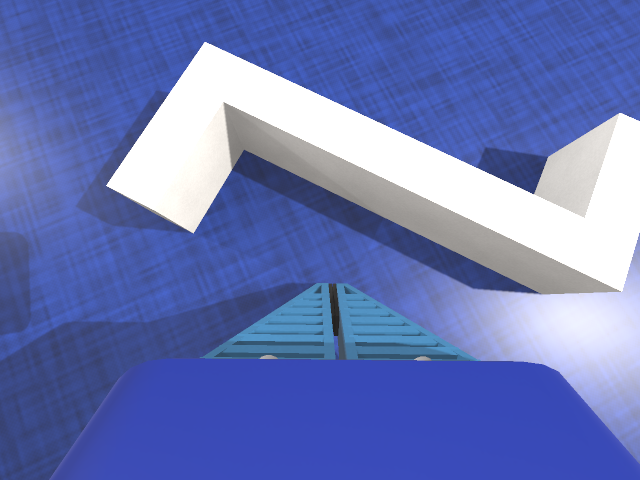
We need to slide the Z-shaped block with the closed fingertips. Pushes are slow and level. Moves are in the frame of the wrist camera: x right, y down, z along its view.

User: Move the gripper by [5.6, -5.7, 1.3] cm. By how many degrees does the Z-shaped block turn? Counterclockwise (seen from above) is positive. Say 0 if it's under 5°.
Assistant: 20

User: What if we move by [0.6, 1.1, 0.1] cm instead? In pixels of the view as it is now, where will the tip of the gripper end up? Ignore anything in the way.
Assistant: [347, 320]
